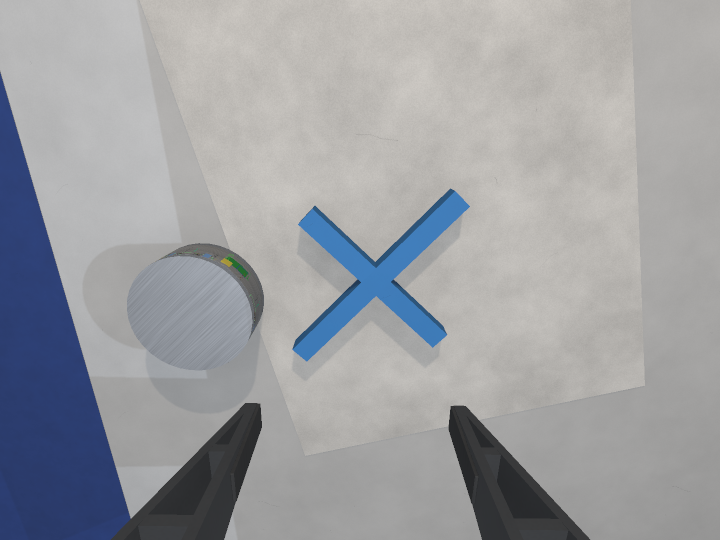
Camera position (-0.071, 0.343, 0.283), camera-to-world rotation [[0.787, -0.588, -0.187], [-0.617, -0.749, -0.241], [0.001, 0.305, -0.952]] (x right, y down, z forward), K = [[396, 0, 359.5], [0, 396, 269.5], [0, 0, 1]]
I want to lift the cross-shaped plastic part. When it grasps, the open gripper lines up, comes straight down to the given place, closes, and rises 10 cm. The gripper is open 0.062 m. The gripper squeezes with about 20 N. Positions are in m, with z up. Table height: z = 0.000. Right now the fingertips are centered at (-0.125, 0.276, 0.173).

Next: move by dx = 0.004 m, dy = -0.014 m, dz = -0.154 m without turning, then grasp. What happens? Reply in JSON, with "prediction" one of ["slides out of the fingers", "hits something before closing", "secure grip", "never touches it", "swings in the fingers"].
{"prediction": "never touches it"}

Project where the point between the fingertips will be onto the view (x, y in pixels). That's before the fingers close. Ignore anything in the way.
(374, 283)

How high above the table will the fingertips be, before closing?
0.019 m

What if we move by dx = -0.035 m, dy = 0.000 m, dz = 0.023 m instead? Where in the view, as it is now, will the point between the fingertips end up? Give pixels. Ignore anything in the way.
(259, 531)

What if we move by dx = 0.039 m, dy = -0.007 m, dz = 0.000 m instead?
(466, 367)

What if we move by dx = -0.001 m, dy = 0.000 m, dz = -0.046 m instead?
(355, 348)
